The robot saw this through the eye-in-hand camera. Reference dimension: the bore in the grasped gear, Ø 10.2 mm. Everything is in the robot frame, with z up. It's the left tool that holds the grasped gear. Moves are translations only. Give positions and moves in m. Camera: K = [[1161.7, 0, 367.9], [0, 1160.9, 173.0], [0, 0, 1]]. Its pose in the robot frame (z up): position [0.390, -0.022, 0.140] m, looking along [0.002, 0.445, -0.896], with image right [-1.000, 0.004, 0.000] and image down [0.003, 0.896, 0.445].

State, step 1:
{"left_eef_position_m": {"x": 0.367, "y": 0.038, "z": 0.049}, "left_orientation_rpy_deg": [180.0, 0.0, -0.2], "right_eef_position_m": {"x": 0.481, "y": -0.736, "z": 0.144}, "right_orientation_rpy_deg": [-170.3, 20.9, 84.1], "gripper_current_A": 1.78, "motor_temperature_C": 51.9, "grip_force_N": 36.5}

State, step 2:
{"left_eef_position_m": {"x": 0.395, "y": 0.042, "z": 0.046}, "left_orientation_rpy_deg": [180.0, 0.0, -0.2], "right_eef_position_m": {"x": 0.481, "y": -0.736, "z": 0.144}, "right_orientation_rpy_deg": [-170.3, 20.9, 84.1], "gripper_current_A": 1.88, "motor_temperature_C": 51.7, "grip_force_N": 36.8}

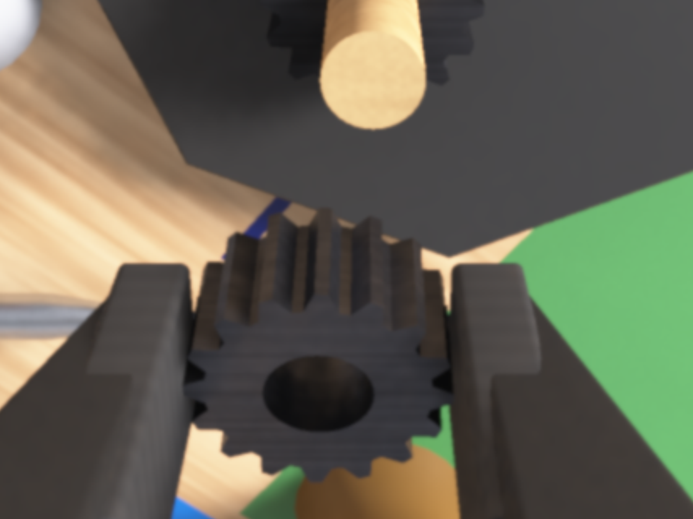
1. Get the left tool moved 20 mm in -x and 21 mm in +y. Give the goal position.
{"x": 0.375, "y": 0.063, "z": 0.046}

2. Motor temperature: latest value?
51.7 C
